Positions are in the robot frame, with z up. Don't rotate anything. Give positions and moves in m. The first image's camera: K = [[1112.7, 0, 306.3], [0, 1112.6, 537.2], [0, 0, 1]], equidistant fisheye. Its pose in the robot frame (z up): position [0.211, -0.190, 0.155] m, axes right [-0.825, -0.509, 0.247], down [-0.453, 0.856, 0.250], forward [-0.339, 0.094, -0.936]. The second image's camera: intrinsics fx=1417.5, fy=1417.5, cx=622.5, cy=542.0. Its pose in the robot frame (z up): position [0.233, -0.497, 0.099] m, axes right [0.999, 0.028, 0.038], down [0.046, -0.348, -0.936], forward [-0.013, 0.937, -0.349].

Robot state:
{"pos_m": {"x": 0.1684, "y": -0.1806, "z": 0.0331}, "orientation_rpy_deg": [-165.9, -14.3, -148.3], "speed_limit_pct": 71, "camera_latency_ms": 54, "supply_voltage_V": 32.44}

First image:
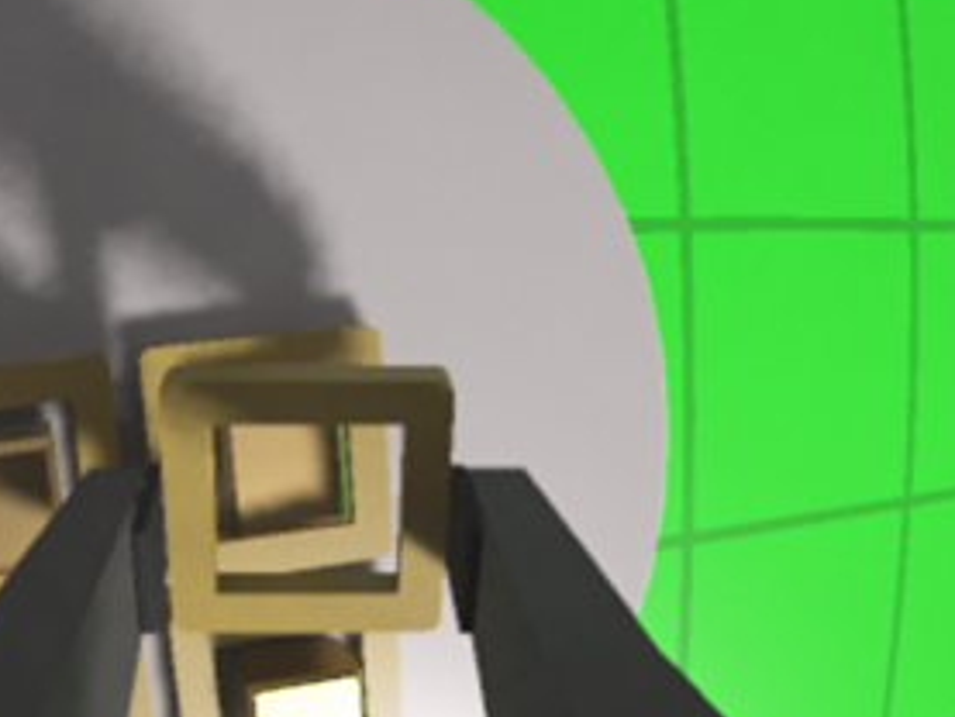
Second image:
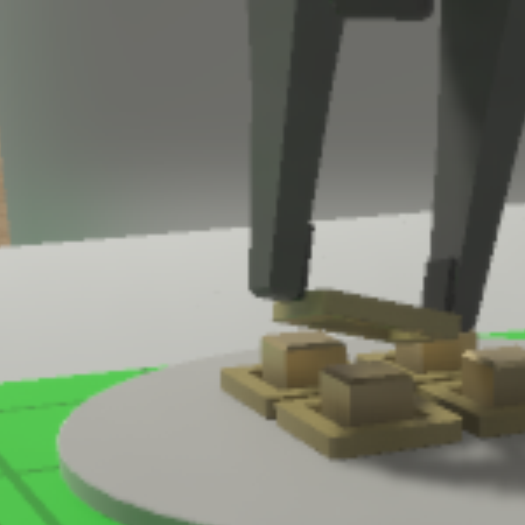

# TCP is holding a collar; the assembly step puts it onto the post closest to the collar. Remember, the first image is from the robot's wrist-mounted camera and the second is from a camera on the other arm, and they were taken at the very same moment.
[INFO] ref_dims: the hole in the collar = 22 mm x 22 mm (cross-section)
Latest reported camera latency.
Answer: 54 ms
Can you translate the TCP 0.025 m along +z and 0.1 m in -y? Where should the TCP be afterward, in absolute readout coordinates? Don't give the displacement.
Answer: {"x": 0.1684, "y": -0.2806, "z": 0.0581}
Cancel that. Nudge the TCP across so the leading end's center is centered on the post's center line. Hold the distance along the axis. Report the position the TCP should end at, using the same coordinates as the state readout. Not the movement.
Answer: {"x": 0.1690, "y": -0.1813, "z": 0.0331}
